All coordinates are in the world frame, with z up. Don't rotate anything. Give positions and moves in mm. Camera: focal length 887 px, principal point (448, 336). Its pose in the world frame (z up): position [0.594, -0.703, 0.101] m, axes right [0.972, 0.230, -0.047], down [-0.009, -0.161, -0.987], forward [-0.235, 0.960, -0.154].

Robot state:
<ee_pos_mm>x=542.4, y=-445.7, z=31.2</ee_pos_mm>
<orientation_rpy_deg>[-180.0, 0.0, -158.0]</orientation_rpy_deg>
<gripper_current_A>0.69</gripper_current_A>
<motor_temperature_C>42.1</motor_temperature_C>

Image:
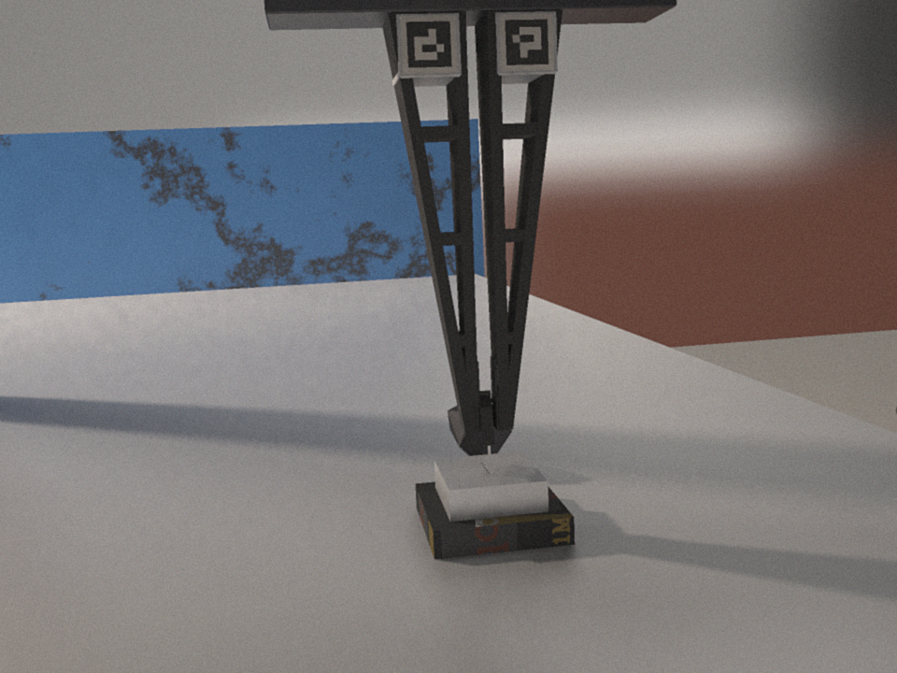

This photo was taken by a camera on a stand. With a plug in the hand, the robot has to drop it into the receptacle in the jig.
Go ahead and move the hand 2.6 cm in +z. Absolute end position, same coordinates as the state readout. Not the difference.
x=542.4, y=-445.7, z=57.2
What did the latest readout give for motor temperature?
42.1 C
